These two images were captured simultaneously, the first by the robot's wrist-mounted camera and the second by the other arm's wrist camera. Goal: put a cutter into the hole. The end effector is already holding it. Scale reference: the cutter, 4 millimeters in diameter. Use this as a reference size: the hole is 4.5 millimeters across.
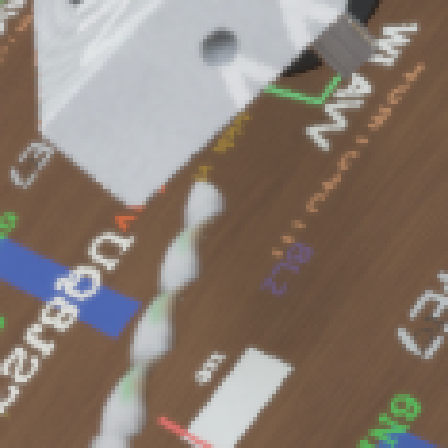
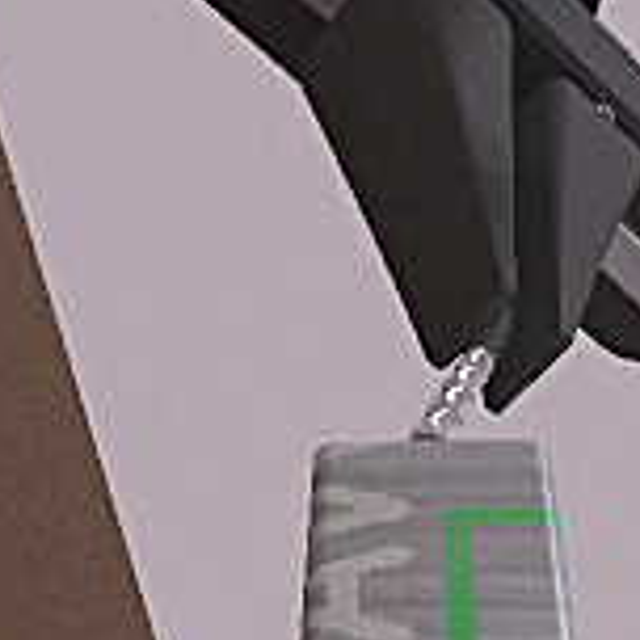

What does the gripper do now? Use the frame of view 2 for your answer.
Tilt the cutter's rear end 9° left and 19° toward the camera, pivoting on its leading end. Move the cutter 1.0 mm left and 4.7 mm toward the camera. Then push it straight in.
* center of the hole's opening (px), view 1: (219, 48)
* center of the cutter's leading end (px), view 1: (211, 195)
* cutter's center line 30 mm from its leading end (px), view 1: (131, 403)
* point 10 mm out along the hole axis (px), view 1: (231, 89)
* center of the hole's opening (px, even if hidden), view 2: (421, 582)
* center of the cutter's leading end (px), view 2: (430, 442)
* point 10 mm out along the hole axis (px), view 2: (419, 507)
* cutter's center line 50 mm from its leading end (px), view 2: (490, 341)
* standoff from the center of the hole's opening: 26.9 mm
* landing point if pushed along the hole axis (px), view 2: (435, 627)
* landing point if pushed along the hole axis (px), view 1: (183, 72)
